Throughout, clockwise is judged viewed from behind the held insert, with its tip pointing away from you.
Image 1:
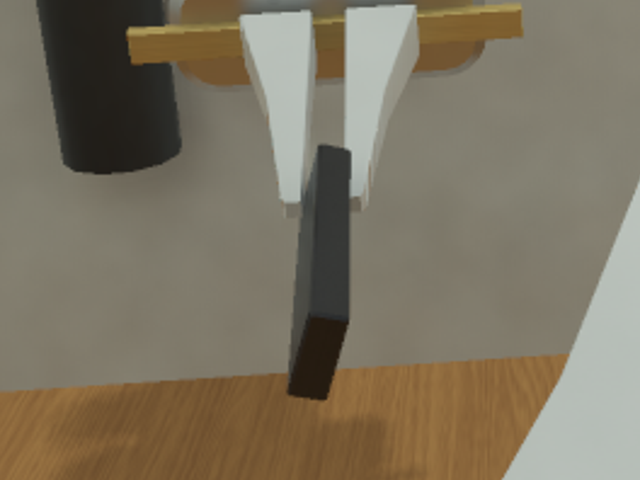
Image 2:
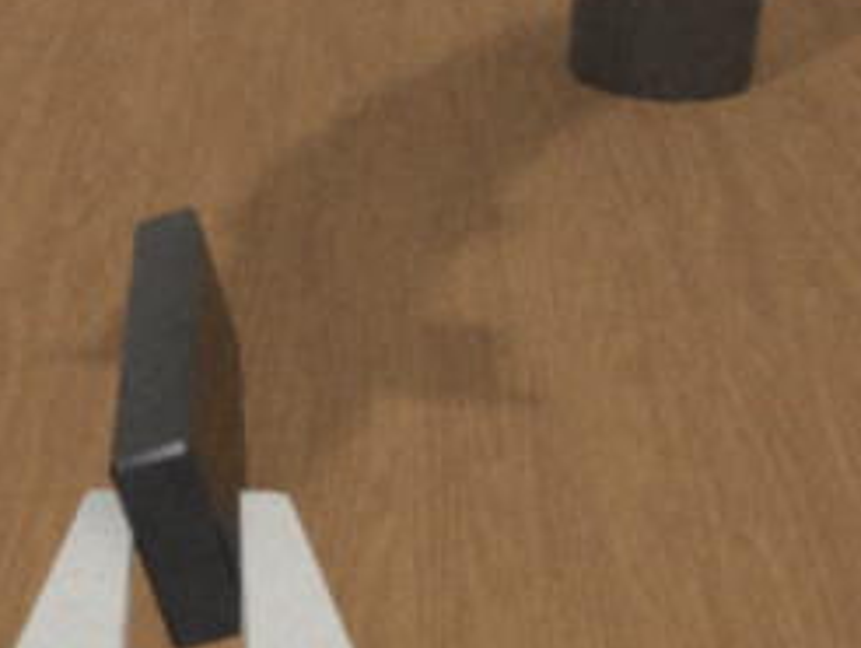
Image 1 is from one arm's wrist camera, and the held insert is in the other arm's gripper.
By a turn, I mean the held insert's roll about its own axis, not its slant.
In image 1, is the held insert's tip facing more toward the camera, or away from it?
toward

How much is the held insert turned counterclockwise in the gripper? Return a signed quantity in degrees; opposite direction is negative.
18.7

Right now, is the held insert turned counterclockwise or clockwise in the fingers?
counterclockwise
